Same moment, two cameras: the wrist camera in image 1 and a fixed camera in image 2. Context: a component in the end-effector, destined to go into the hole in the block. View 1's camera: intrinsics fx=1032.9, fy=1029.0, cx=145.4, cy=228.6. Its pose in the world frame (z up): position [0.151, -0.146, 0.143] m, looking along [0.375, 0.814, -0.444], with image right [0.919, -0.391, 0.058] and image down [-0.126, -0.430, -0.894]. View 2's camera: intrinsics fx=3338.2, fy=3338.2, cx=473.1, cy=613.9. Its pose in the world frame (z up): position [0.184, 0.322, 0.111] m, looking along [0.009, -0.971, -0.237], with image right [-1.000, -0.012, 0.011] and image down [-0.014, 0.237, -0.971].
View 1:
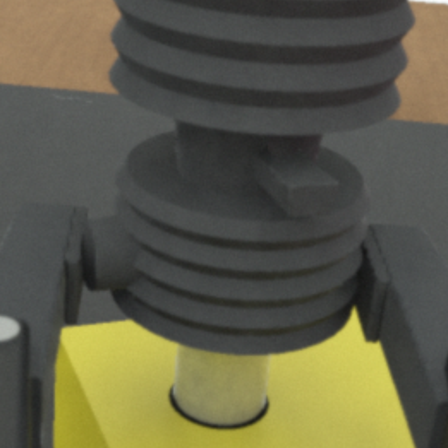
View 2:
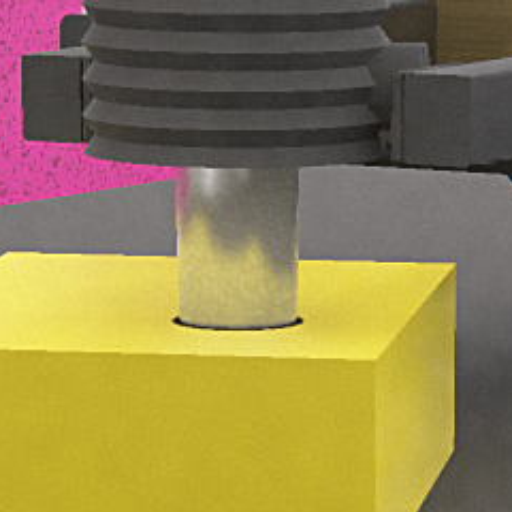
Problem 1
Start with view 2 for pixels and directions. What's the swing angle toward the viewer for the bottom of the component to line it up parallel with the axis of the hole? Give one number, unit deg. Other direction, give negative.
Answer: 0
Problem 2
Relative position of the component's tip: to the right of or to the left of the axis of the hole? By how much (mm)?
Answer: 0.0 mm
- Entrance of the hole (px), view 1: [218, 398]
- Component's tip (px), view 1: [218, 398]
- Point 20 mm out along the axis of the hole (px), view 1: [232, 277]
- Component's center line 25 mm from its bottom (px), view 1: [235, 244]
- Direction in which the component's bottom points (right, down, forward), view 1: [-0.06, 0.89, 0.44]
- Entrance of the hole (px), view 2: [238, 320]
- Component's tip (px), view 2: [238, 319]
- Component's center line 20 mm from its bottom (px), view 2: [237, 135]
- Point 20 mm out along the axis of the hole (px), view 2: [237, 136]
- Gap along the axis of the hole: 0.1 mm
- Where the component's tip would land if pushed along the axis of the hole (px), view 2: [238, 320]
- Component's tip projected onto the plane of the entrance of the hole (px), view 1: [218, 398]
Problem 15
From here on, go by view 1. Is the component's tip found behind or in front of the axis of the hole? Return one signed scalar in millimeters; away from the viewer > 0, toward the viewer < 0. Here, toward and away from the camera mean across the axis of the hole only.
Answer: 0.0
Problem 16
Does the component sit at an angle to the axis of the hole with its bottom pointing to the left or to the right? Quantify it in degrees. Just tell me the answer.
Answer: 0°
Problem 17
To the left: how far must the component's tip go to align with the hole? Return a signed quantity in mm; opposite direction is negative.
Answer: 0.0
